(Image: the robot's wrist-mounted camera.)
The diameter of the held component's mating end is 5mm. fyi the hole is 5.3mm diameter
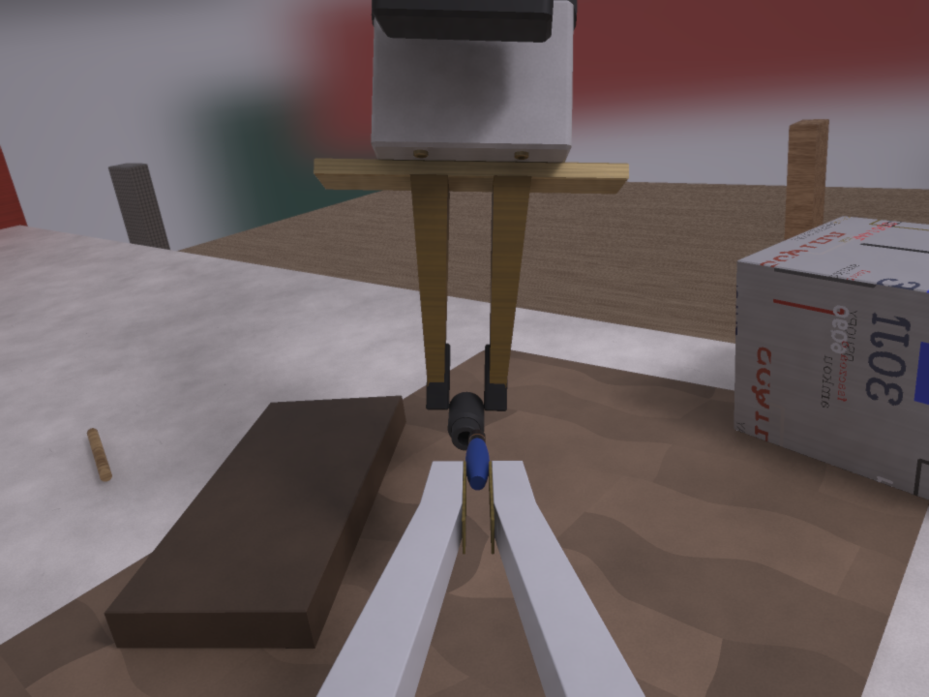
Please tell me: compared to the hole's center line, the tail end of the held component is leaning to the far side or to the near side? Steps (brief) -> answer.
If it were straight, the held component would be seen about 30° from end-on
It's seen about 27° from end-on
Its tail end leans 30 - 27 = 3° to the near side, so its tip points to the far side
So: near side

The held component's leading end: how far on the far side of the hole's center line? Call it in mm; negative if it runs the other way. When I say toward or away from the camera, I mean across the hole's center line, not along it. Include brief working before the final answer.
Tip at (477, 436), hole at (465, 438)
Gap along the axis ≈ 23.1 mm
Pushed straight in, it lands at (477, 401)
Its miss has a component of 37.6 px to the near side
Scale that way ≈ 2.65 px/mm
Offset = 37.6 / 2.65 = 14.2 mm
So: -14.2
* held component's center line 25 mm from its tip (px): (477, 478)
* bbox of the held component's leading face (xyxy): [468, 428, 485, 443]
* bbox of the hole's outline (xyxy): [457, 431, 473, 445]
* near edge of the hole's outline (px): (465, 431)
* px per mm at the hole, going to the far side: 2.6
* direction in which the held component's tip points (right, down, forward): [0.01, -0.34, 0.94]
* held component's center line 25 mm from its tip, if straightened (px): (477, 482)
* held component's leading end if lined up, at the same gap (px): (464, 476)
